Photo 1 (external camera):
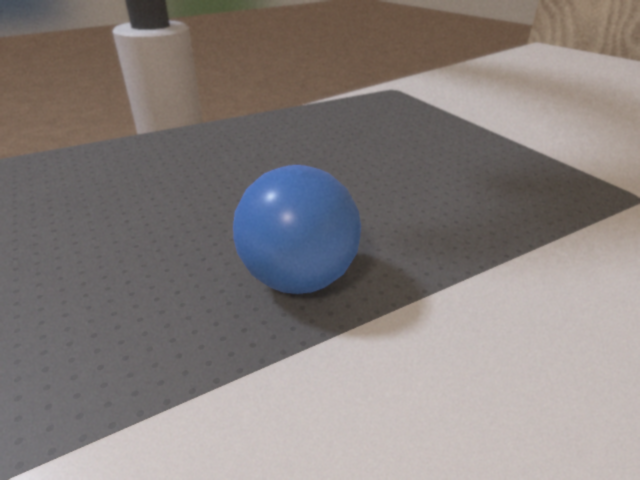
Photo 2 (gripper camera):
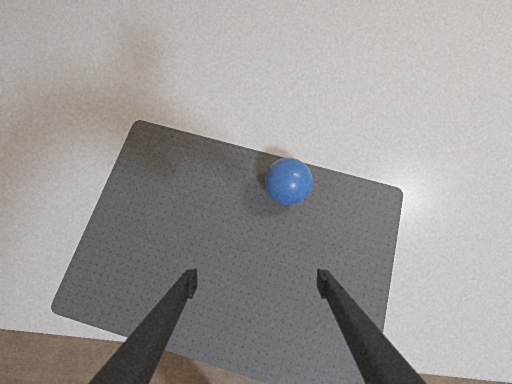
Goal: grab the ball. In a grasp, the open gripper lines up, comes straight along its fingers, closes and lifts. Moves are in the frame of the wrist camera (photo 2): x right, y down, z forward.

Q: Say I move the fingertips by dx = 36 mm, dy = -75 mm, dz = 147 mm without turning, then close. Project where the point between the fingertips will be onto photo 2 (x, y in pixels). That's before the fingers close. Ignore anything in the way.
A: [290, 167]

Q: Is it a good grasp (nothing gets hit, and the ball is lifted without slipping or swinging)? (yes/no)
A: yes

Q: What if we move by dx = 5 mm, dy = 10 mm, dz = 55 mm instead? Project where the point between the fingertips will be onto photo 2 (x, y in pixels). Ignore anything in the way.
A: [263, 268]

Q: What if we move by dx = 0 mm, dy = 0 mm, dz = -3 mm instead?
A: [257, 278]
